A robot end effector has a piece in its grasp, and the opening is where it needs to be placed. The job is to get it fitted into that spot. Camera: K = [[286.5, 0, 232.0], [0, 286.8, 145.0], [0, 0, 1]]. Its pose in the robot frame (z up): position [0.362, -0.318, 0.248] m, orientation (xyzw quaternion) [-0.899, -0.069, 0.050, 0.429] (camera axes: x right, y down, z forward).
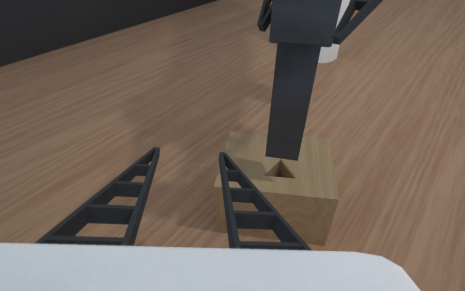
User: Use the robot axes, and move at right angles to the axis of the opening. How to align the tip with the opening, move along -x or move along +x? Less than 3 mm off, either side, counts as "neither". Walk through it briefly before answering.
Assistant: Move right ≈ -0.2 mm, along [1.00, -0.03, 0.00]
Move farther from the camera ≈ 7.6 mm, along [0.03, 1.00, 0.00]
x: -0.2 × 1.0 + 7.6 × 0.03 = 0.0 mm
Answer: neither
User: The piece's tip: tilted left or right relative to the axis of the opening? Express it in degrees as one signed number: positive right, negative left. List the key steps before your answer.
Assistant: Tip at (281, 152)
50 mm back along its center line: (292, 85)
If it were straight, that would be at (288, 85)
The difference has a component of 3.5 px right
At about 1.79 px/mm, that's 3.5 / 1.79 = 2.0 mm
Its rear end leans asin(2.0 / 50) = 2° that way, so its tip points left
Answer: -2
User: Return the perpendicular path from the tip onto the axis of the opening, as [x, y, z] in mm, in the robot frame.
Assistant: [0.1, 7.6, 0.0]
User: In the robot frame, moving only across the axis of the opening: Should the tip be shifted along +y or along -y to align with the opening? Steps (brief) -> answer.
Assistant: Move right ≈ -0.2 mm, along [1.00, -0.03, 0.00]
Move farther from the camera ≈ 7.6 mm, along [0.03, 1.00, 0.00]
y: -0.2 × -0.03 + 7.6 × 1.0 = 7.6 mm
Answer: +y
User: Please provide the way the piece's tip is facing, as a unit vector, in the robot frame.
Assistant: [-0.04, 0.00, -1.00]
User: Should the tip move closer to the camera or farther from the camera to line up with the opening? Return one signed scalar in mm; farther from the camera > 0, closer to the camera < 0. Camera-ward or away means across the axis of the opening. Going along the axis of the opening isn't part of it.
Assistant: 7.6
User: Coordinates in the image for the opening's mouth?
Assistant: (279, 170)
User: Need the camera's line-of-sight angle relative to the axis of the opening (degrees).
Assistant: 47 deg
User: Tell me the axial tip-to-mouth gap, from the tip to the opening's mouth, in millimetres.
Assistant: 23.5 mm
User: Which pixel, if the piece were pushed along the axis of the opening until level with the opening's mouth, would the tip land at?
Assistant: (279, 177)
